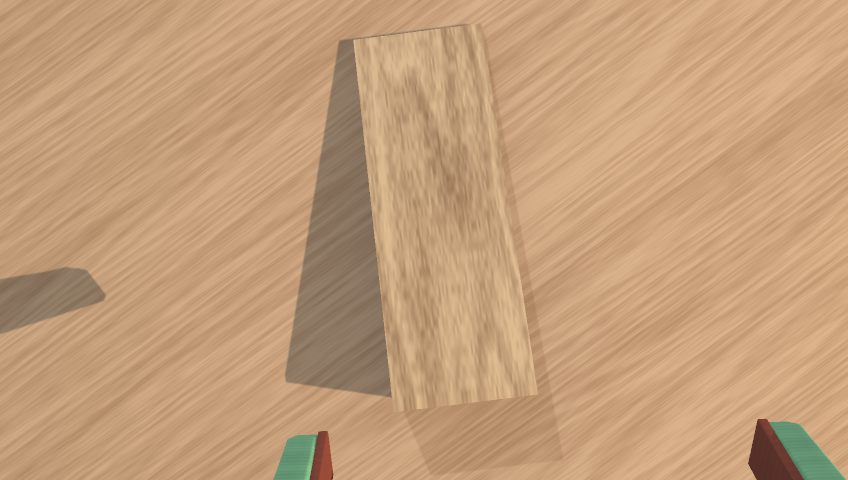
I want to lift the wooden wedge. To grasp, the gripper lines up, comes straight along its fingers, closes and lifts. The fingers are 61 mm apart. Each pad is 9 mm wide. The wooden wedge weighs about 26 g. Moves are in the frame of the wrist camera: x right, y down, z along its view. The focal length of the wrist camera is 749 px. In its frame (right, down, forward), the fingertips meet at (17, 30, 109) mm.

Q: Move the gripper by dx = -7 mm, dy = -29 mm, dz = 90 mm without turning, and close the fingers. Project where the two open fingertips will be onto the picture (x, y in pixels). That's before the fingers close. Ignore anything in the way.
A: (347, 248) and (577, 241)

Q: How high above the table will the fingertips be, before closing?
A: 7 mm

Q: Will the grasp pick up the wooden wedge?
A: Yes.

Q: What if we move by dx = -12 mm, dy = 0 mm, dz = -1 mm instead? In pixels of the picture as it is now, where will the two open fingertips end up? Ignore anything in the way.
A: (247, 454) and (671, 442)
